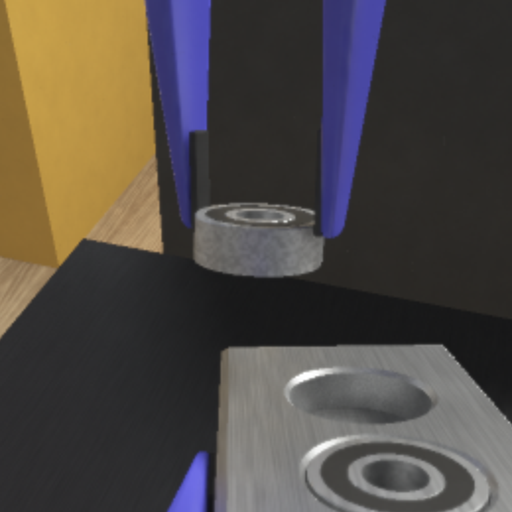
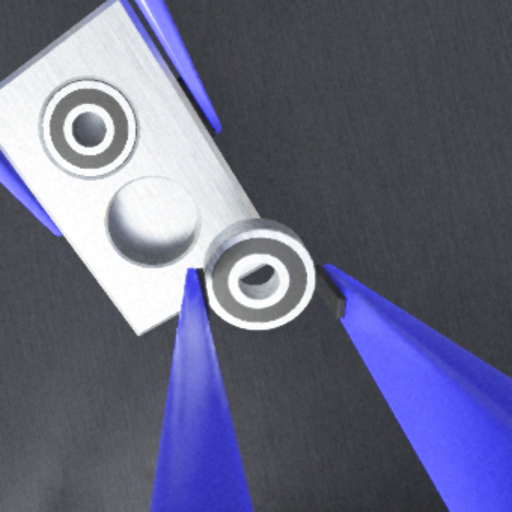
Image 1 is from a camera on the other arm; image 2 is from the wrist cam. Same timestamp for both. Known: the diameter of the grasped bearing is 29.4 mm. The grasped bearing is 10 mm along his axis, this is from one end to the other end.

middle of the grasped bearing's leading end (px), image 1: (257, 259)
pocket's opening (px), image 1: (359, 392)
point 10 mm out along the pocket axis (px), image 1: (362, 349)
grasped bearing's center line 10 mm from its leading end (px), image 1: (260, 215)
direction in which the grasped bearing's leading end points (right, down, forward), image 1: [-0.02, 0.89, 0.45]
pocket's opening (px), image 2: (152, 223)
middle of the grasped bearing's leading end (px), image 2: (254, 267)
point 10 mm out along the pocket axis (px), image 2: (152, 233)
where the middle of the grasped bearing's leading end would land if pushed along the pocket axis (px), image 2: (241, 239)
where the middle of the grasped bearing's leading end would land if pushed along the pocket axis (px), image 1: (256, 361)
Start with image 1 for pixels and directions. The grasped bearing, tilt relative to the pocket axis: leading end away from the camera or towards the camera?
away
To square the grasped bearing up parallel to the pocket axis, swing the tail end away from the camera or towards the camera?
away
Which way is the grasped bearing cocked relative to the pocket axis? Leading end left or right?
left
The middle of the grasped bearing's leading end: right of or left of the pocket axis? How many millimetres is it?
left, 23.7 mm
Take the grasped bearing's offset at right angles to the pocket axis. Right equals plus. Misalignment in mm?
-23.7 mm
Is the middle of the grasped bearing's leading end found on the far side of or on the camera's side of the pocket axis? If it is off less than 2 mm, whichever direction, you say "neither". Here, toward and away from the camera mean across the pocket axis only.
far side
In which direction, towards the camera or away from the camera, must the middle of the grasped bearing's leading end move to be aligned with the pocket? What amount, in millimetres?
towards, 18.0 mm
